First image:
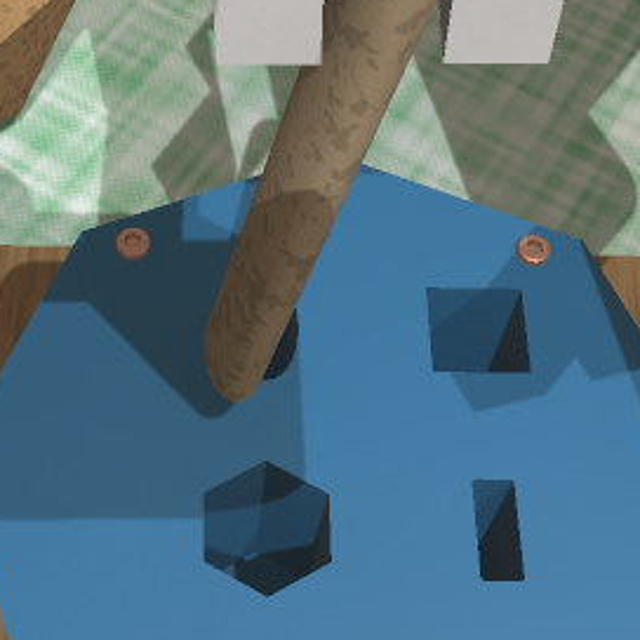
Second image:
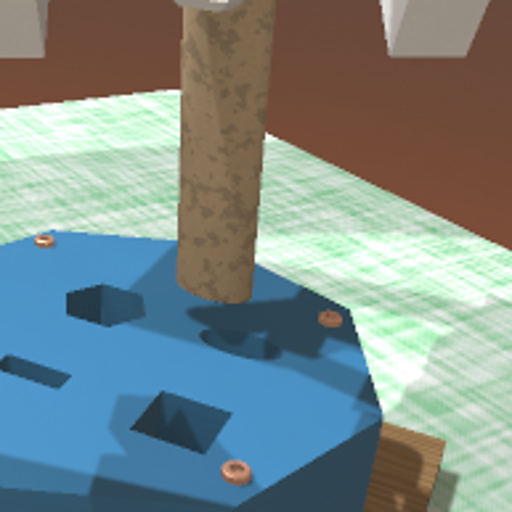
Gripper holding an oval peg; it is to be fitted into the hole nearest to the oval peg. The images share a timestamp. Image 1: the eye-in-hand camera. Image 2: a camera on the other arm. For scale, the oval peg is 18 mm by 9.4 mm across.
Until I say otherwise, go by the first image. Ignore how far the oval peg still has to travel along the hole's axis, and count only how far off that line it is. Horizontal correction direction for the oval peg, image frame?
right

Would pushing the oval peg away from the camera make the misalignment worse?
No

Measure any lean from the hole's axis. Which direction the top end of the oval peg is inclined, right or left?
It is inclined to the right.
